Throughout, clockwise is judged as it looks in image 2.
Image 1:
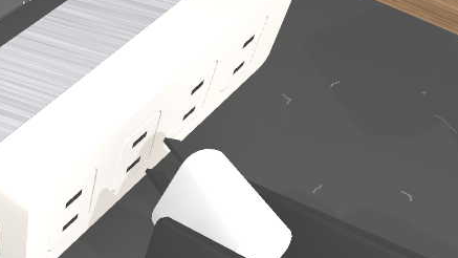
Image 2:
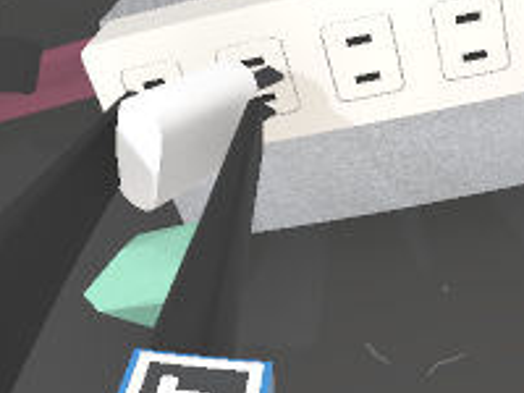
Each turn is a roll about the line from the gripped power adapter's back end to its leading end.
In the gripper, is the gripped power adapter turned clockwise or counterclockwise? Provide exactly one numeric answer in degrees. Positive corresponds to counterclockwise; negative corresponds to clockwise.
-14
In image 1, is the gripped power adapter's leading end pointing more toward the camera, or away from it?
Away
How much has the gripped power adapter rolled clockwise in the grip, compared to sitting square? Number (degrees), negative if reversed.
14
